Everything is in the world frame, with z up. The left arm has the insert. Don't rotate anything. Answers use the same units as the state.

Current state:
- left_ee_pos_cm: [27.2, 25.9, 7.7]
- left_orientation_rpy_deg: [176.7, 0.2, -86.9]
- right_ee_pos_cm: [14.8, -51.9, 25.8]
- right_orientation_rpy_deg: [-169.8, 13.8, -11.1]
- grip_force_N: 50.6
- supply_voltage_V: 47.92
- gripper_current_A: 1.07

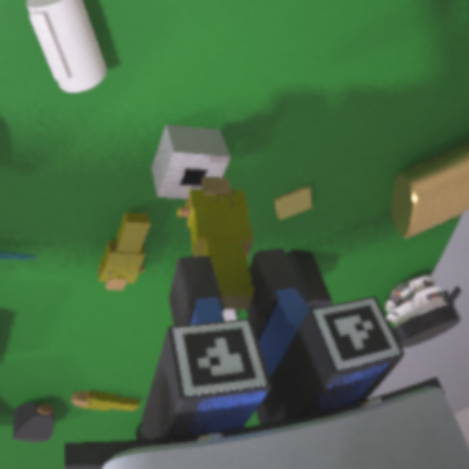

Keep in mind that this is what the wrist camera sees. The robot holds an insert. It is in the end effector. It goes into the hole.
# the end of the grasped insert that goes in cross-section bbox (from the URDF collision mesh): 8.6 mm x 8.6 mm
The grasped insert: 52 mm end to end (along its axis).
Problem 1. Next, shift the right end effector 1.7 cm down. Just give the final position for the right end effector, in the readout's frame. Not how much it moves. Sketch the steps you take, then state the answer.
Now at [14.8, -51.9, 25.8]
Move by [0.0, 0.0, -1.7]
x: 14.8 + 0.0 = 14.8
y: -51.9 + 0.0 = -51.9
z: 25.8 - 1.7 = 24.1
Answer: [14.8, -51.9, 24.1]

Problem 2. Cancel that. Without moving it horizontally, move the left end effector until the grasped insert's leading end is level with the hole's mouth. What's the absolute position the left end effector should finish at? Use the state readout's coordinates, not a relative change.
[27.2, 25.9, 5.8]
